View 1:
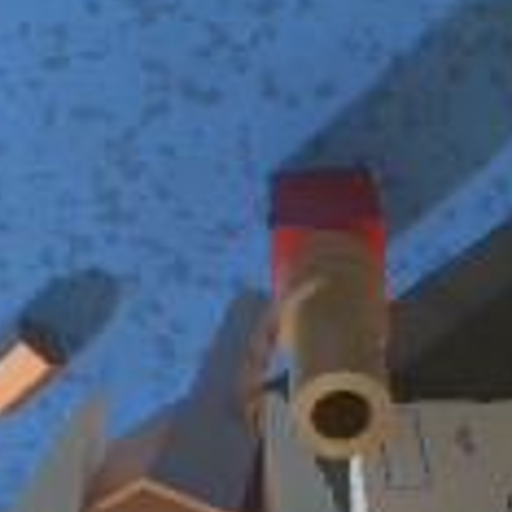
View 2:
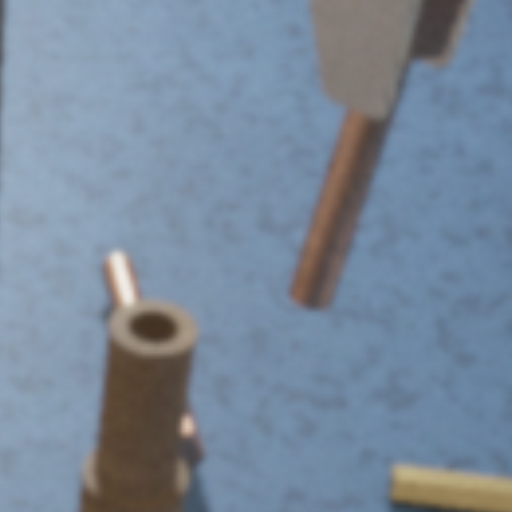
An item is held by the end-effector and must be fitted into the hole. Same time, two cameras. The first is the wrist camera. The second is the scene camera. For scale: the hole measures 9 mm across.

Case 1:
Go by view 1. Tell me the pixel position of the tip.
(254, 313)
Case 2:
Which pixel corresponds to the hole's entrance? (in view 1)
(341, 415)
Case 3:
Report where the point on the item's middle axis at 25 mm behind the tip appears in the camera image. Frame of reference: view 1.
(229, 381)
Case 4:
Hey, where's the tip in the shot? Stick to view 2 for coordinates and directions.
(310, 297)
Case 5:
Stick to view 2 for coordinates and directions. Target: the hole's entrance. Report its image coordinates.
(153, 327)
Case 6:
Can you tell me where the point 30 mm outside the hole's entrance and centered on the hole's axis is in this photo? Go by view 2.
(171, 179)
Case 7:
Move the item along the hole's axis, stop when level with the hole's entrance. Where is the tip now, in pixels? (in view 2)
(301, 347)
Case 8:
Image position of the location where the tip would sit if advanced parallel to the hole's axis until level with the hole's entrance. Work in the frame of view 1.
(256, 284)
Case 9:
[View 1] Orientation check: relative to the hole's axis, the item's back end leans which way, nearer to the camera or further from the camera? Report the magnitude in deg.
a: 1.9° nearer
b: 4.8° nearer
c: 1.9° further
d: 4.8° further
b
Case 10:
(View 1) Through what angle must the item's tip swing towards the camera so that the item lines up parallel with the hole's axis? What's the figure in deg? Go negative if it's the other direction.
4.8
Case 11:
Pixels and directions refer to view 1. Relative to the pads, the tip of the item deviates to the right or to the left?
Right
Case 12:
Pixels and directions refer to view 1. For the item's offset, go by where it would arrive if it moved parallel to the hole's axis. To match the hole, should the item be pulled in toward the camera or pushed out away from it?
Pushed out
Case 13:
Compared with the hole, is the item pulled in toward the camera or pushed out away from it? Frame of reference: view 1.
Pulled in
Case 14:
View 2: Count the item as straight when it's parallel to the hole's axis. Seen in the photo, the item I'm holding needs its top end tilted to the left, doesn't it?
Yes
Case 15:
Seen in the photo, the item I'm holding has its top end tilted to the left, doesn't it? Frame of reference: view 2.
No
